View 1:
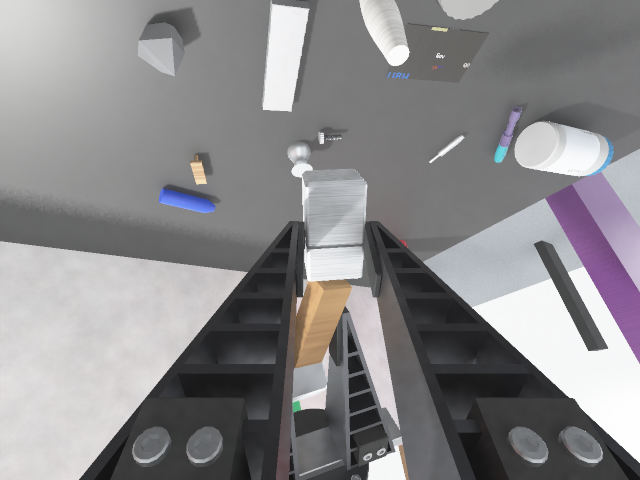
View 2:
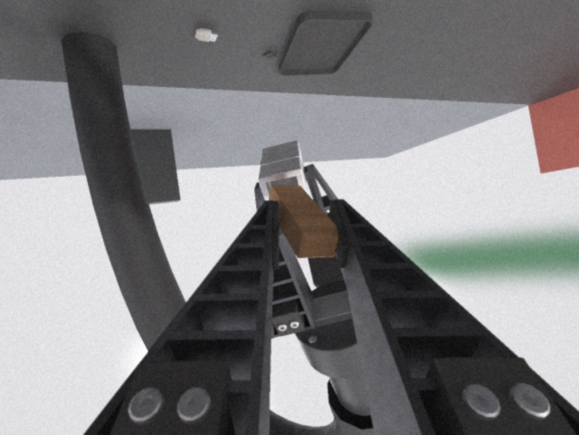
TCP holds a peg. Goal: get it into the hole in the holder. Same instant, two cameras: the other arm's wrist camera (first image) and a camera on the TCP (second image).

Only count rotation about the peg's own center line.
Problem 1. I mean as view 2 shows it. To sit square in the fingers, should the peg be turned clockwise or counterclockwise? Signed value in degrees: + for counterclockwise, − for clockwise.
10.3
